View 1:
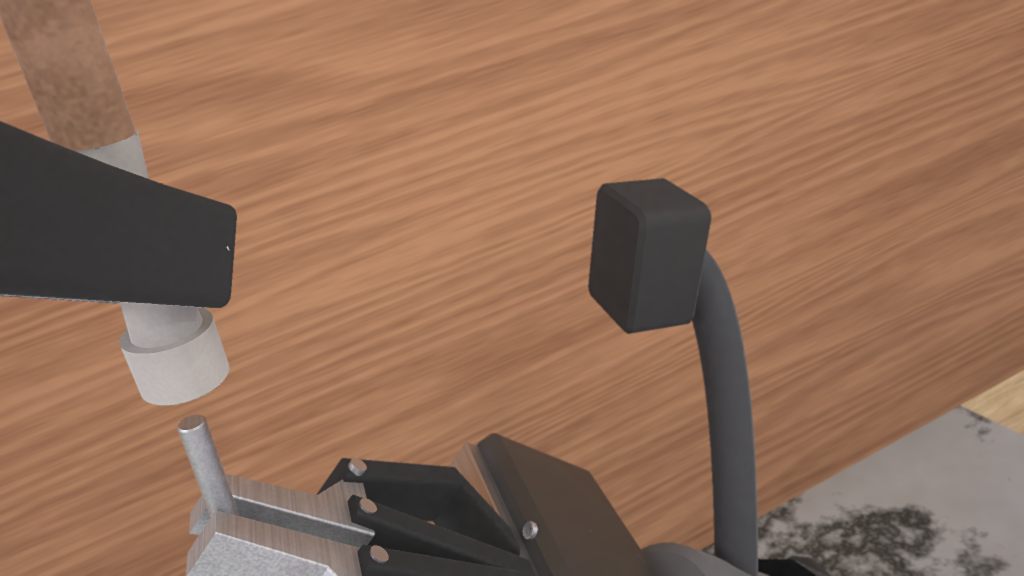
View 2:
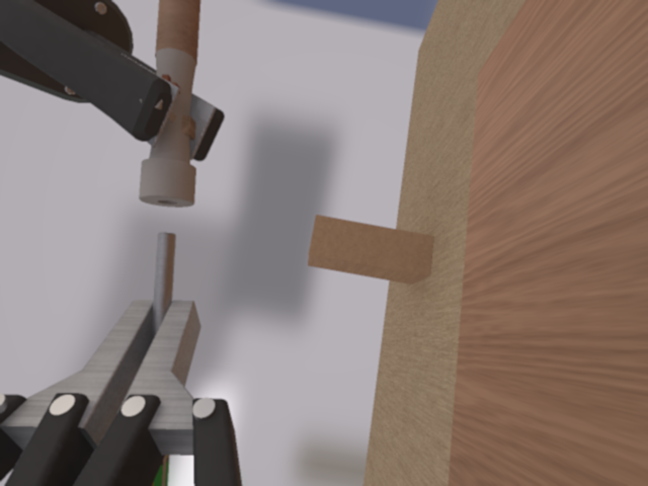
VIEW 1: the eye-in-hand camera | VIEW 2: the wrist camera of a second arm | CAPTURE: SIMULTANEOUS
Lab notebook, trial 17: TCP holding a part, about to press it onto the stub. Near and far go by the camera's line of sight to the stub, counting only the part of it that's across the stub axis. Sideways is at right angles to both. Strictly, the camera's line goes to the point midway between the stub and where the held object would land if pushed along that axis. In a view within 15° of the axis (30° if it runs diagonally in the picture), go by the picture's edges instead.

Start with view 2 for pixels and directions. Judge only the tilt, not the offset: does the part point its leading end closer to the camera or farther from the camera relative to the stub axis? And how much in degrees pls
Closer, 0.9°

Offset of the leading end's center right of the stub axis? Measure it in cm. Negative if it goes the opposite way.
-0.04

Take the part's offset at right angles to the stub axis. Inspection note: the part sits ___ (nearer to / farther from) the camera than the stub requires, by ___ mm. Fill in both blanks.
Nearer to, 1.6 mm
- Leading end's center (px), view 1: (186, 379)
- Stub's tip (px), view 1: (191, 422)
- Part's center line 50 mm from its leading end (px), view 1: (83, 106)
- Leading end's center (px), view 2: (167, 202)
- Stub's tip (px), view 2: (167, 233)
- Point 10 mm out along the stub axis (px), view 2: (169, 200)
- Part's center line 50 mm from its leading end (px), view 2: (177, 45)
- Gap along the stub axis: 0.91 cm
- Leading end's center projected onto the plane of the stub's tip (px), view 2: (165, 232)
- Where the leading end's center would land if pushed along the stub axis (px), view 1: (200, 419)
